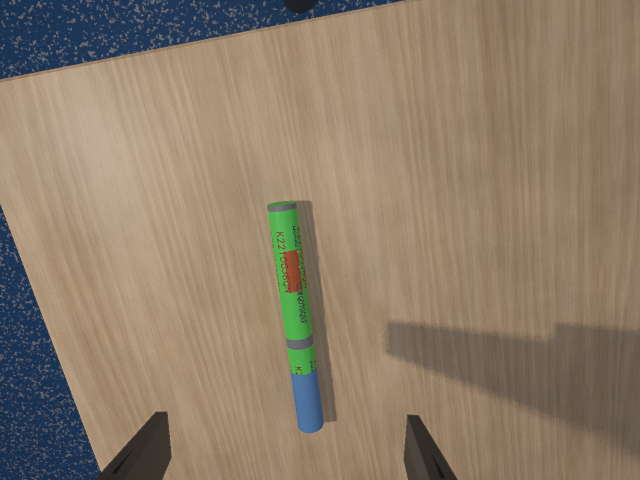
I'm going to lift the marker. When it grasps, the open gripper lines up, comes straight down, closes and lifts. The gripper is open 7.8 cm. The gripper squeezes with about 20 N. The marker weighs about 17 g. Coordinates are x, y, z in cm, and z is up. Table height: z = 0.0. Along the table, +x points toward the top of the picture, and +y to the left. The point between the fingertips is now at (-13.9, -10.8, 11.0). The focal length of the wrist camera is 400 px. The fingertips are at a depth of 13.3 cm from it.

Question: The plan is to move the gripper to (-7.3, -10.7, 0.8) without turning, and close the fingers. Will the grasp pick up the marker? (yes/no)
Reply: yes

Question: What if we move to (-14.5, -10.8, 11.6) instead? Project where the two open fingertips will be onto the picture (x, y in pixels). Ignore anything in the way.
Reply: (164, 462) and (408, 465)

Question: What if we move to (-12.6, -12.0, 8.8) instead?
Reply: (220, 362) and (427, 365)

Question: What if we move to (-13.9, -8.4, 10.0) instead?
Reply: (114, 413) and (333, 416)
